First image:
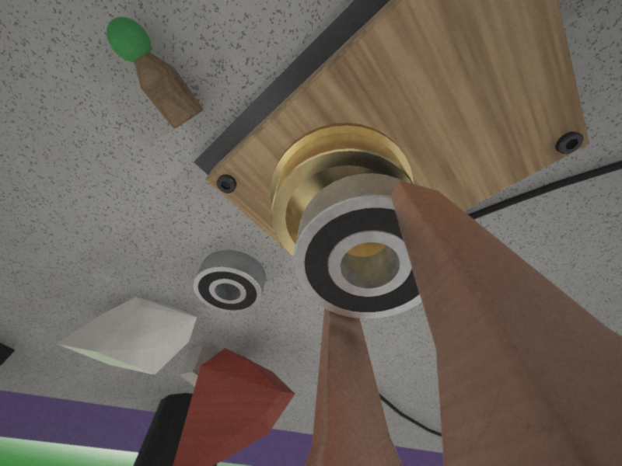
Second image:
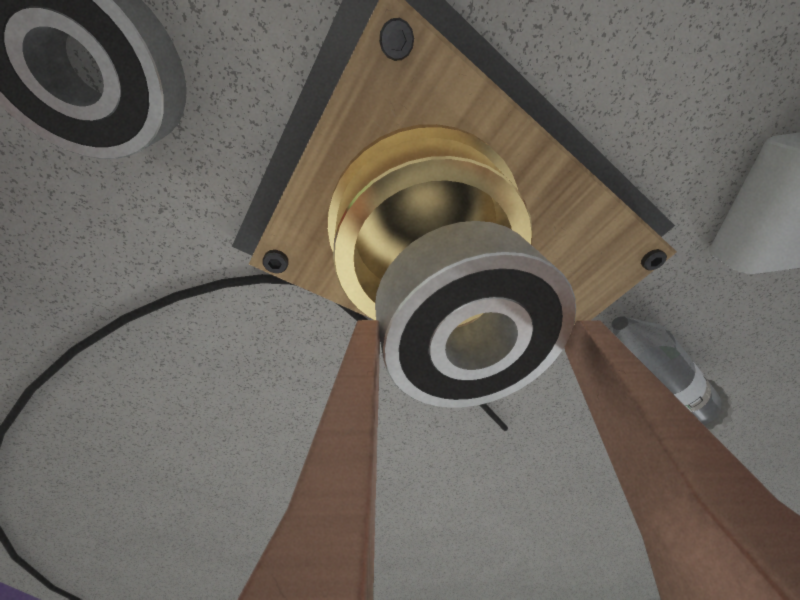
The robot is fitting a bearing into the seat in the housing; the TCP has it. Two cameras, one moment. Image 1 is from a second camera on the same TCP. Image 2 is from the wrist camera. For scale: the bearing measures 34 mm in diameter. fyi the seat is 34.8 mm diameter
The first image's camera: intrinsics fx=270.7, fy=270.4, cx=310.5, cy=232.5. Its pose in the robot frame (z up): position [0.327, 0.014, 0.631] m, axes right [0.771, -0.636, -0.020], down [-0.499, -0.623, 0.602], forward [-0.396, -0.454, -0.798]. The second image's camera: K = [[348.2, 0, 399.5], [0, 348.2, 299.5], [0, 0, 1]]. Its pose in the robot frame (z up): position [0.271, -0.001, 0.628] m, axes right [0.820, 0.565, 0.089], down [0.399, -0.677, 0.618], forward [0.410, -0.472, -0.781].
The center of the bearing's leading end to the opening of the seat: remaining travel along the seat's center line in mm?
10.8 mm
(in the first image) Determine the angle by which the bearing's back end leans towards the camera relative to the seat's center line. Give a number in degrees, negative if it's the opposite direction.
6
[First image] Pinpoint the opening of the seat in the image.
(343, 220)
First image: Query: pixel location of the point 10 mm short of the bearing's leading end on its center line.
(368, 260)
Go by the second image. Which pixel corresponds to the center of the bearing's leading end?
(459, 302)
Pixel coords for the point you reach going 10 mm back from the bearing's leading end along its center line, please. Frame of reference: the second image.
(477, 334)
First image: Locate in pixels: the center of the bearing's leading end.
(363, 236)
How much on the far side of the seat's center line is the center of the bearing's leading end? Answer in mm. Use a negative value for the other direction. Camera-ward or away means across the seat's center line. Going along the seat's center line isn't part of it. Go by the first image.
-1.5
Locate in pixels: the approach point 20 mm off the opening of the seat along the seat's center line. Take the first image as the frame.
(350, 268)
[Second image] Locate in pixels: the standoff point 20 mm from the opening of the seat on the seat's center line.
(453, 321)
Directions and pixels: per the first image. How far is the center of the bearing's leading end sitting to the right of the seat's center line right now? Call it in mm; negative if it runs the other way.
4.6
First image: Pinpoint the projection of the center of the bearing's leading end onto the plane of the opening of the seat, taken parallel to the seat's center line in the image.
(358, 213)
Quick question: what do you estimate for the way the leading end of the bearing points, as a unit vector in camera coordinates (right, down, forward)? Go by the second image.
[-0.17, -0.56, 0.81]
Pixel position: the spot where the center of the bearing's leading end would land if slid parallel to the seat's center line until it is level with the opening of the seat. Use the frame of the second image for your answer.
(448, 272)
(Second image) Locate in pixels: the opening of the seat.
(434, 260)
